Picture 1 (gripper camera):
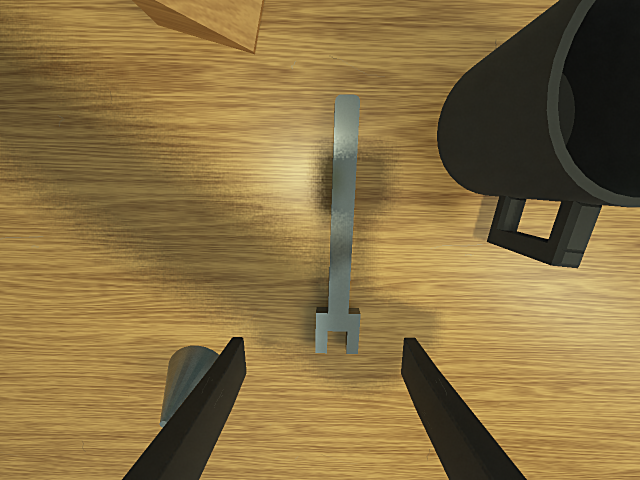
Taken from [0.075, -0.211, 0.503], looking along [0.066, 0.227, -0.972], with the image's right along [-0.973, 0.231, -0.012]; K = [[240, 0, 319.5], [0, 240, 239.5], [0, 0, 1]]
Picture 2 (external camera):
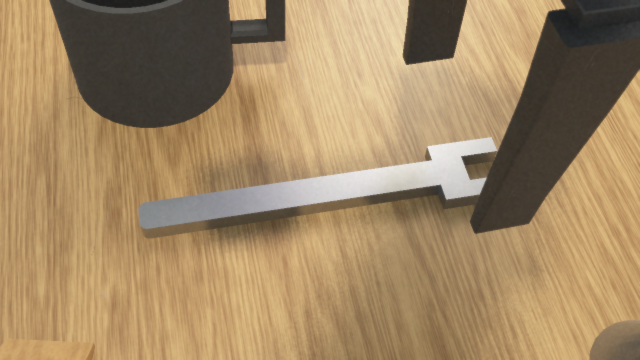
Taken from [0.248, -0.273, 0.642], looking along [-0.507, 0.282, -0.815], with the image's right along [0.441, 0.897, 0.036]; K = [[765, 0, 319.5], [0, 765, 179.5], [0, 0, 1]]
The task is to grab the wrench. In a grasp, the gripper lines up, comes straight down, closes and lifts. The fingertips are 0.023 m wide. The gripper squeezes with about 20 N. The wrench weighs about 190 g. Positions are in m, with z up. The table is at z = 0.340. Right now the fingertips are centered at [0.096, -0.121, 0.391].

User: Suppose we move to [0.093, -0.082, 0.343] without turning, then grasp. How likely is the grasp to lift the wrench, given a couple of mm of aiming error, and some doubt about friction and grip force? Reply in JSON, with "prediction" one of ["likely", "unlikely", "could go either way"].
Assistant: {"prediction": "likely"}

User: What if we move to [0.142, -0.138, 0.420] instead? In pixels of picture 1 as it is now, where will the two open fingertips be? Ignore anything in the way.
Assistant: [108, 391] and [307, 392]

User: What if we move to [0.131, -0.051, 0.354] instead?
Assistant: [245, 406] and [355, 407]

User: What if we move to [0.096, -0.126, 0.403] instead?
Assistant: [235, 364] and [408, 364]

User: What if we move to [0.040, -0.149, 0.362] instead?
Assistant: [331, 269] and [469, 268]
